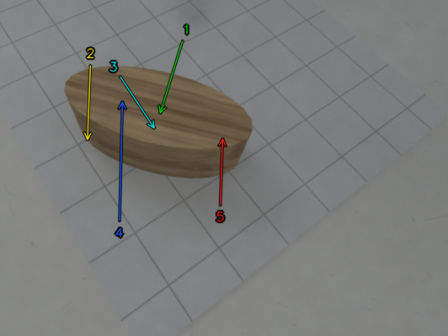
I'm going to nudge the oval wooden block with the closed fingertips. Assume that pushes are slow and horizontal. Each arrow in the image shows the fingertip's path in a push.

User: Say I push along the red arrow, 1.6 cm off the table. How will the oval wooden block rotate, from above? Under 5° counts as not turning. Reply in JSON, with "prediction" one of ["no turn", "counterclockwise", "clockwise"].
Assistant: {"prediction": "counterclockwise"}
